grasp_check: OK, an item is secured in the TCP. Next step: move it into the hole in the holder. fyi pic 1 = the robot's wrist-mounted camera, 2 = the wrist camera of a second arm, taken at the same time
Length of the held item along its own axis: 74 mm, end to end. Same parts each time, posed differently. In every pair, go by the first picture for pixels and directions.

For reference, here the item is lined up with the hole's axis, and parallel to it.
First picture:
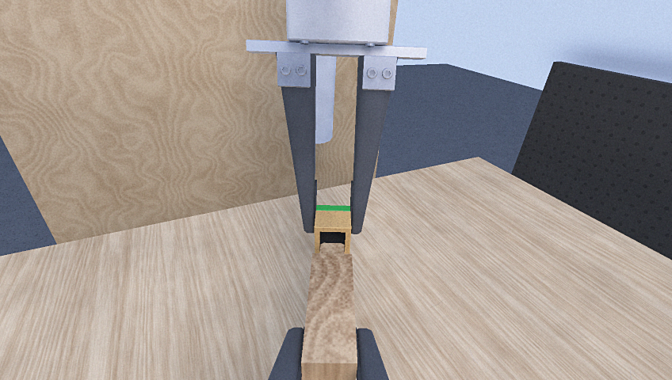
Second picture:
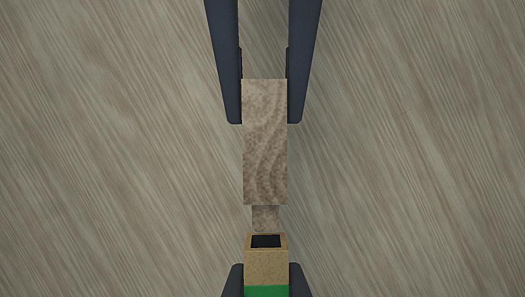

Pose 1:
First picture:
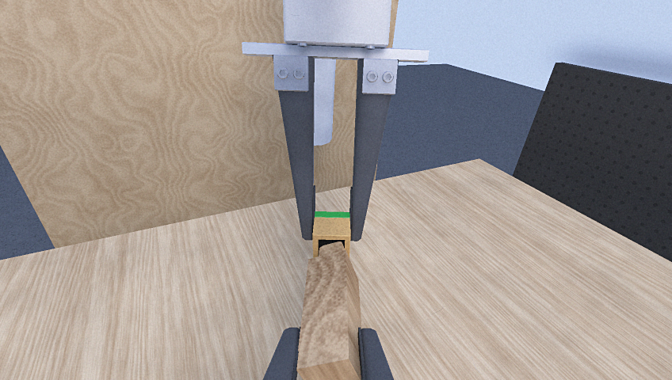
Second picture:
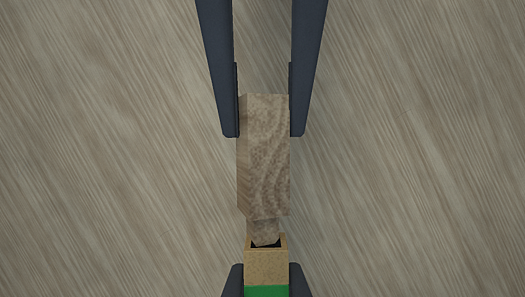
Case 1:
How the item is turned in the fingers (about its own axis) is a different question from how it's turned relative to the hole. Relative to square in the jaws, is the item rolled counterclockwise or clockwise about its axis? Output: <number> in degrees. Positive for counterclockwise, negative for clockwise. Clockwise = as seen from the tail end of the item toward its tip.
20
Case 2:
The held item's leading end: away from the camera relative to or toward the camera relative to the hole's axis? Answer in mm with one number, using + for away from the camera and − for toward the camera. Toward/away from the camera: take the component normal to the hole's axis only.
0
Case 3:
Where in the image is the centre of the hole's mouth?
(331, 249)
